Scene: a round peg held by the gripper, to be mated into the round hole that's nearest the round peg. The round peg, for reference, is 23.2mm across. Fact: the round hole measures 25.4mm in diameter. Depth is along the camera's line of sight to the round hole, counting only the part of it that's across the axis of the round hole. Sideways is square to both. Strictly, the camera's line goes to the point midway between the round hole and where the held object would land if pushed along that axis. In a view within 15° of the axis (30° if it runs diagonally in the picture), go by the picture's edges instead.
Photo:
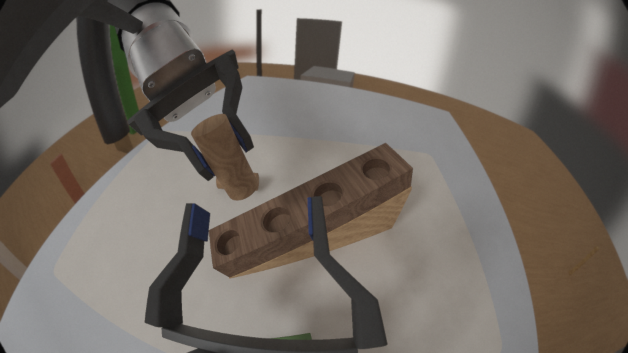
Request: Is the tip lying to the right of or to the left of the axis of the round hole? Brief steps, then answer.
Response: Tip at (242, 187), round hole at (275, 218)
Gap along the axis ≈ 49.1 mm
Pushed straight in, it lands at (270, 222)
Its miss has a component of 6.6 px to the left
Scale that way ≈ 1.15 px/mm
Offset = 6.6 / 1.15 = 5.7 mm
So: left

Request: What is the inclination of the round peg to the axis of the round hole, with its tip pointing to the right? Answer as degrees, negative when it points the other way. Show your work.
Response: Tip at (242, 187)
50 mm back along its center line: (210, 128)
If it were straight, that would be at (203, 133)
The difference has a component of 8.4 px to the right
At about 1.74 px/mm, that's 8.4 / 1.74 = 4.8 mm
Its back end leans asin(4.8 / 50) = 6° that way, so its tip points to the left
So: -6
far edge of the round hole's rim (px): (268, 209)
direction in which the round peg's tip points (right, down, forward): [0.19, 0.71, 0.68]
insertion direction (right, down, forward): [0.25, 0.65, 0.72]
